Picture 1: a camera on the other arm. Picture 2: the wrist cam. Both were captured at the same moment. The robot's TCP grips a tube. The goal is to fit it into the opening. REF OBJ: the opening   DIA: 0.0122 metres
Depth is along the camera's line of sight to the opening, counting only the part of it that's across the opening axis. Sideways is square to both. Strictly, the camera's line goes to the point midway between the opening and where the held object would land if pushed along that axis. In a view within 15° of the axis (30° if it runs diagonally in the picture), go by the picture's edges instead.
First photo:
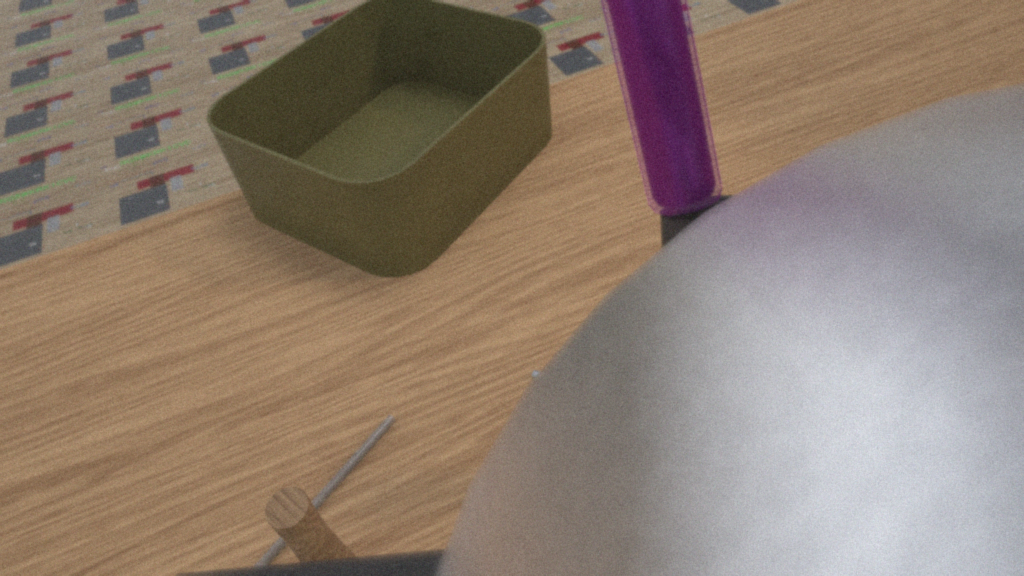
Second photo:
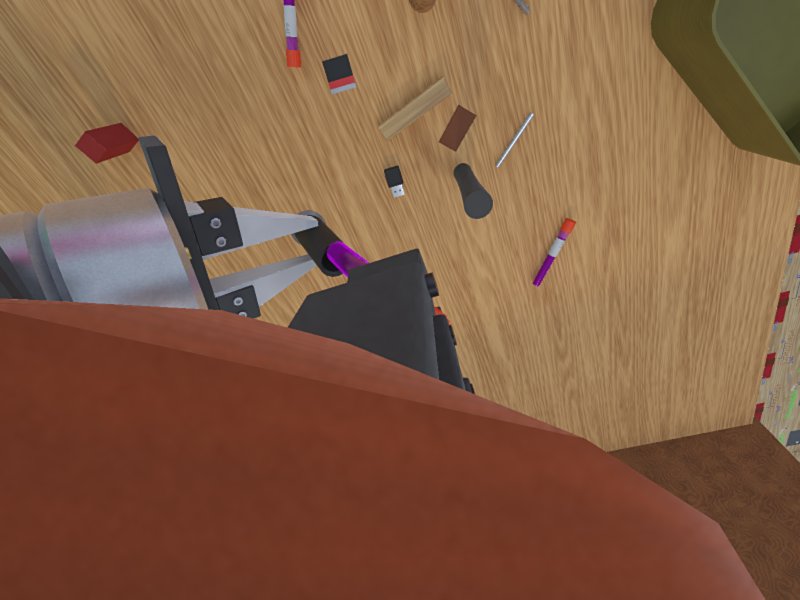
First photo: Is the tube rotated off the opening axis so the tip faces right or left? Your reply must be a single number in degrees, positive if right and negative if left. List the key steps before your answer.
Tip at (686, 202)
20 mm back along its center line: (654, 52)
If it were straight, that would be at (681, 46)
The difference has a component of 26.0 px left
At about 8.22 px/mm, that's 26.0 / 8.22 = 3.2 mm
Its tail end leans asin(3.2 / 20) = 9° that way, so its tip points right
Answer: +9
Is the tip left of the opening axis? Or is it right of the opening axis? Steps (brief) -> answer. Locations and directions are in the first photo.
Tip at (686, 202), opening at (722, 208)
Gap along the axis ≈ 1.2 mm
Pushed straight in, it lands at (686, 211)
Its miss has a component of 36.3 px left
Scale that way ≈ 7.69 px/mm
Offset = 36.3 / 7.69 = 4.7 mm
Answer: Left
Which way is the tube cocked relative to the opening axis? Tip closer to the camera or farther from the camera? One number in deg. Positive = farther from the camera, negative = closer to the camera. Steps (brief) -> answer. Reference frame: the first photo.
If it were straight, the tube would be seen about 77° from end-on
It's seen about 71° from end-on
Its tail end leans 77 - 71 = 6° closer to the camera, so its tip points farther from the camera
Answer: +6
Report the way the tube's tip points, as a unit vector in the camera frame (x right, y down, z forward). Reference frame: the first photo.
[0.29, 0.88, 0.37]
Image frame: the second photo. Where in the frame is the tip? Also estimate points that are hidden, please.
(337, 252)
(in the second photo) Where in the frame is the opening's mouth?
(335, 260)
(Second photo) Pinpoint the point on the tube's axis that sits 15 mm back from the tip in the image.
(347, 260)
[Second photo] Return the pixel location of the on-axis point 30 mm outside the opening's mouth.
(362, 291)
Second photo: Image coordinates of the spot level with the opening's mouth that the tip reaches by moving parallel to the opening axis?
(336, 250)
